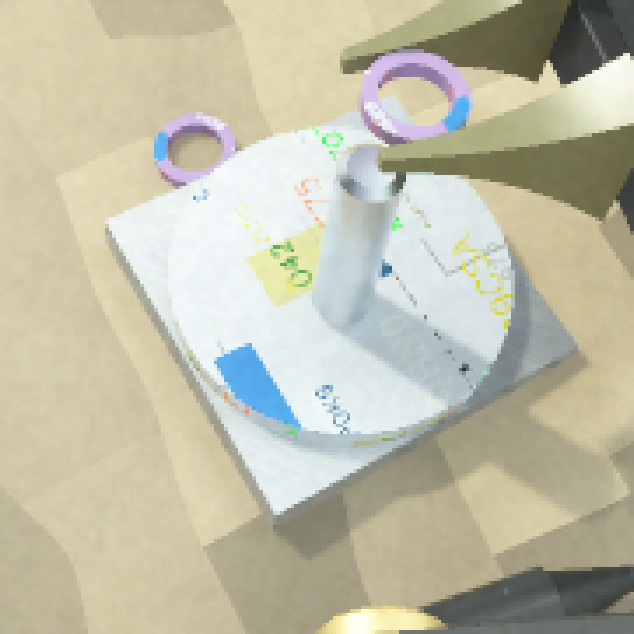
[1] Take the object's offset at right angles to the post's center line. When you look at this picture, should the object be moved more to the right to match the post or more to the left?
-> left

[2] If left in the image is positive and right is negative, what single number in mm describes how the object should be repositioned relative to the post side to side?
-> +5 mm

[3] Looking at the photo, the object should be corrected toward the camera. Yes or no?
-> Yes

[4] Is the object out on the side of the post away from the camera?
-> Yes

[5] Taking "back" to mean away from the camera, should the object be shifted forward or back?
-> forward
